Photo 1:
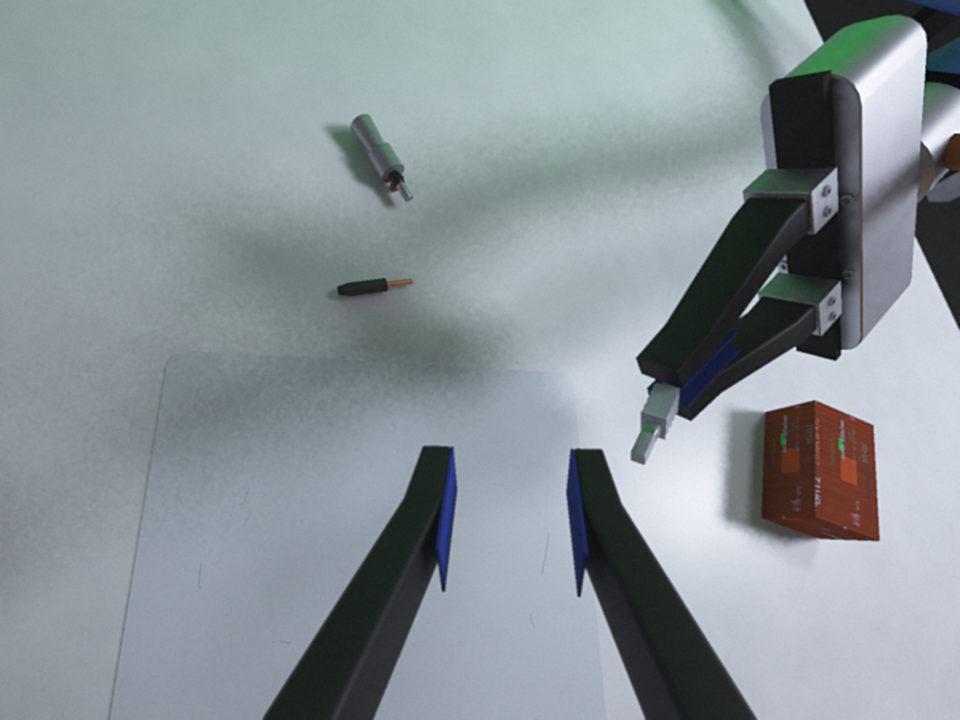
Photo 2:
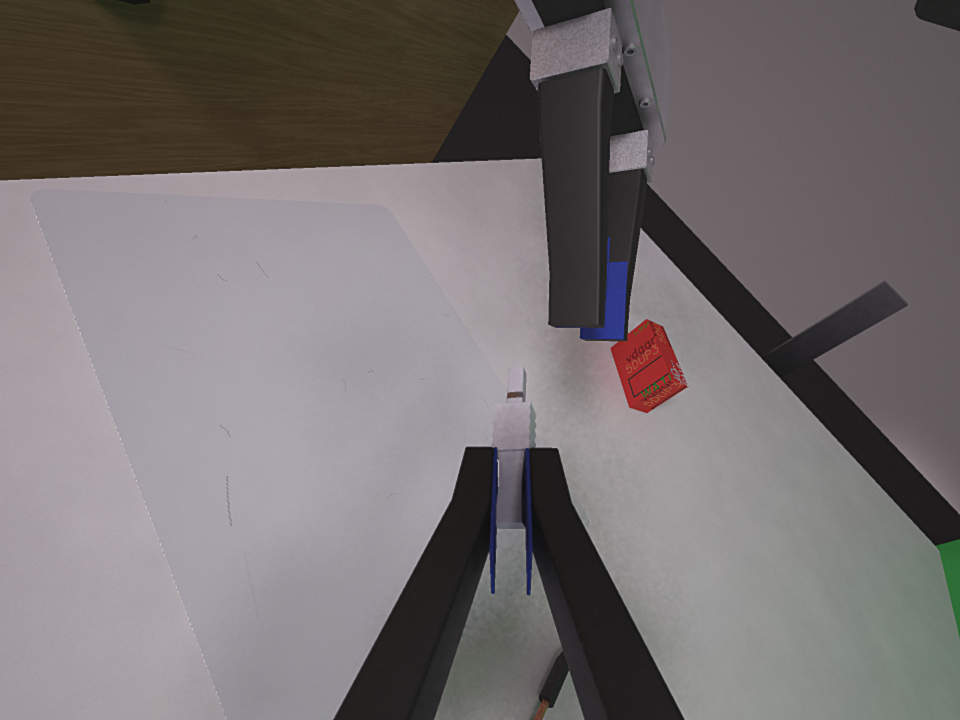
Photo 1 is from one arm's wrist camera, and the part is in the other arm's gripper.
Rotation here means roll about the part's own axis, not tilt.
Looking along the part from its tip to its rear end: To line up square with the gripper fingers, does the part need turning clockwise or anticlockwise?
anticlockwise

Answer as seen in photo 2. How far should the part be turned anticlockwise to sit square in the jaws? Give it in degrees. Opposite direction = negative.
-14

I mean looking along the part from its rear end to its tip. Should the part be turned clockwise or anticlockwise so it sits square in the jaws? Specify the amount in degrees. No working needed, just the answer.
14° clockwise
